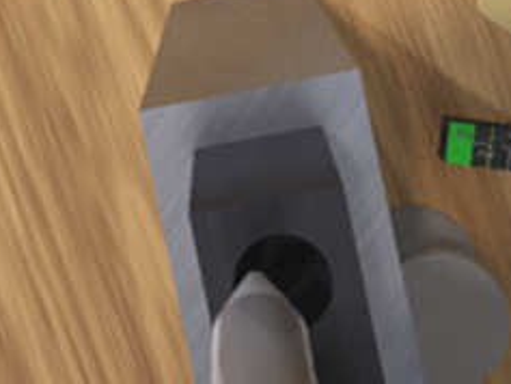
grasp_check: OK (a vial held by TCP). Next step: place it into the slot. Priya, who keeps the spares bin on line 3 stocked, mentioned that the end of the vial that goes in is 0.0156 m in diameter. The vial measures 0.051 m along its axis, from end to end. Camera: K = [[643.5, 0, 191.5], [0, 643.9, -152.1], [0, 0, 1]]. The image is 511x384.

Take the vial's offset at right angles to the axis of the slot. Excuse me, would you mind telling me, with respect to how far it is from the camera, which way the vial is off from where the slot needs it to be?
Too near the camera
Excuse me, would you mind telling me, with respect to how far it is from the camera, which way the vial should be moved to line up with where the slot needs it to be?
Farther from the camera
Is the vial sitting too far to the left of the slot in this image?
Yes
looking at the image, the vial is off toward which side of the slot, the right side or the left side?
the left side
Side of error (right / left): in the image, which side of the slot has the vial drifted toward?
Left
